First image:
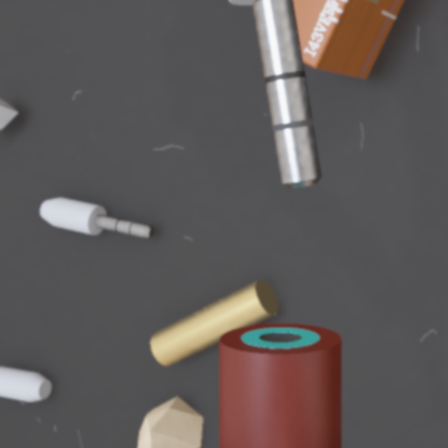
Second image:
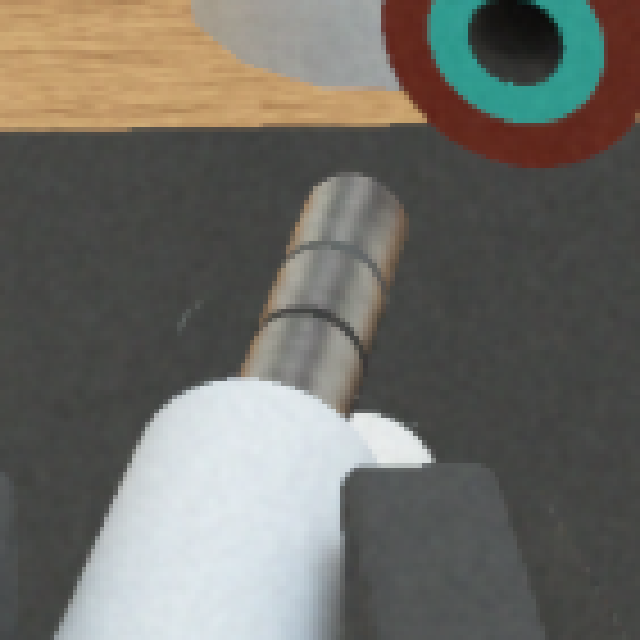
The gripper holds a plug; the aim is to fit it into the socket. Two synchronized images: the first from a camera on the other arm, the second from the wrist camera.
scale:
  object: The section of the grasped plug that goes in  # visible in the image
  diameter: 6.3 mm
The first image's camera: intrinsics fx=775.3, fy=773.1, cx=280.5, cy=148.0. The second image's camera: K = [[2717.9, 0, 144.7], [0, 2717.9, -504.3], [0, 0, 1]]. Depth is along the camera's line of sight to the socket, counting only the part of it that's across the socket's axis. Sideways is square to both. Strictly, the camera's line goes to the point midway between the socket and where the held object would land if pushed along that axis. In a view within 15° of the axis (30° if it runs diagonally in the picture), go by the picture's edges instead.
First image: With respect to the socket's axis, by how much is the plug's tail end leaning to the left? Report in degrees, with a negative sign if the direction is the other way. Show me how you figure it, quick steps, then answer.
Leading end at [302, 185]
20 mm back along its center line: [282, 58]
If it were straight, that would be at [302, 56]
The difference has a component of 20.3 px to the left
At about 6.46 px/mm, that's 20.3 / 6.46 = 3.1 mm
Its tail end leans asin(3.1 / 20) = 9° that way, so its leading end points to the right
=> 9
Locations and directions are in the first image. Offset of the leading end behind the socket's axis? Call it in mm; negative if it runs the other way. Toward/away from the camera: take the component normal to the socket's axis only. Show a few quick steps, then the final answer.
The first image: leading end at [302, 185], socket at [280, 337]
The second image: leading end at [357, 215], socket at [515, 40]
Let g be the gap along the axis, d the offset away from the first image's camera, and s the offset to the right in the first image
s ≈ 3.5 mm
In the first image it looks 22.9 mm out along the axis: 0.97 g + 0.25 d = 22.9
In the second image it looks -2.9 mm across the axis (right is positive): 0.7 d - 0.72 s = -2.9
Solving: g = 23.7 mm, d = -0.5 mm
=> -0.5
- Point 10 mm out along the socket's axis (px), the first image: [280, 273]
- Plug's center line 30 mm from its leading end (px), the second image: [260, 499]
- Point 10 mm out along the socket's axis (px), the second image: [475, 109]
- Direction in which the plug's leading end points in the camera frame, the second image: [0.24, -0.22, 0.95]
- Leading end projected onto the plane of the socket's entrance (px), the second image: [464, 41]
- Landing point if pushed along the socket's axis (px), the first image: [303, 338]
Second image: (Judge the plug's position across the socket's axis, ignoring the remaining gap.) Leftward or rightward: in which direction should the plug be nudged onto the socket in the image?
Rightward
